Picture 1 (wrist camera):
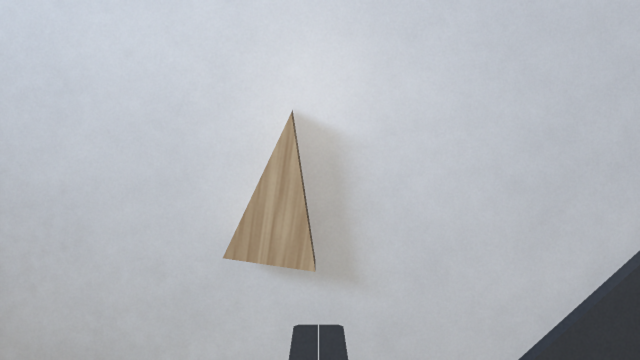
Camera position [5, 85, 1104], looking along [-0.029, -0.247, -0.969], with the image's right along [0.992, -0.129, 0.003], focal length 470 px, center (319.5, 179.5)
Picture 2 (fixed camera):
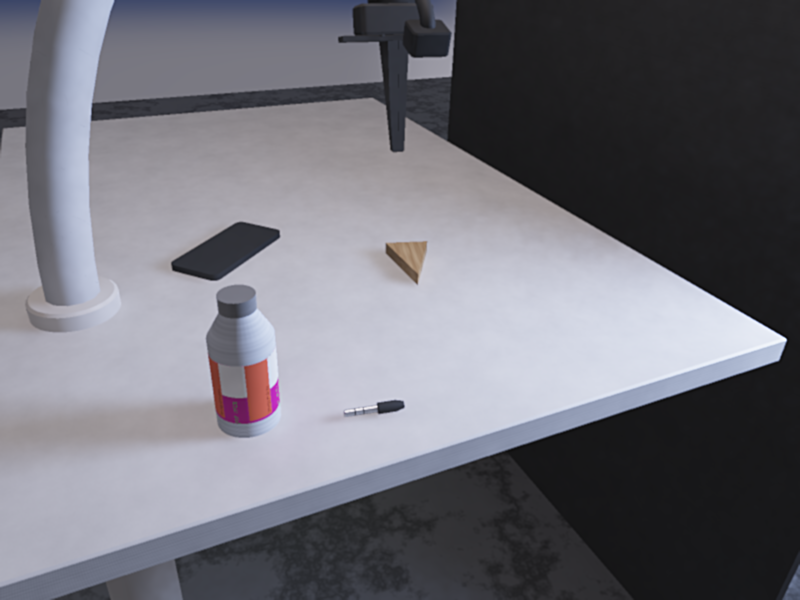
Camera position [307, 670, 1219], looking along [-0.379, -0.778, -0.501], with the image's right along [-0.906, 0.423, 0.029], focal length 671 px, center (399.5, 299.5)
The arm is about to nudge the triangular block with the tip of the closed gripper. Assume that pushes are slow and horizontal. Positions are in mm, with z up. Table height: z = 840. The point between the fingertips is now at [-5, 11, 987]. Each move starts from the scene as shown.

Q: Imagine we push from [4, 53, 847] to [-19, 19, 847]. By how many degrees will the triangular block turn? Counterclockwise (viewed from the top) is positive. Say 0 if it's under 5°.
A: 17

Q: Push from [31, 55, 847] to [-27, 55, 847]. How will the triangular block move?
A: It slides, and turns counterclockwise by about 20° (seen from above).

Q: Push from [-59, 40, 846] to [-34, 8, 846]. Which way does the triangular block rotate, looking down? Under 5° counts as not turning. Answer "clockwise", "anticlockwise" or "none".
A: none
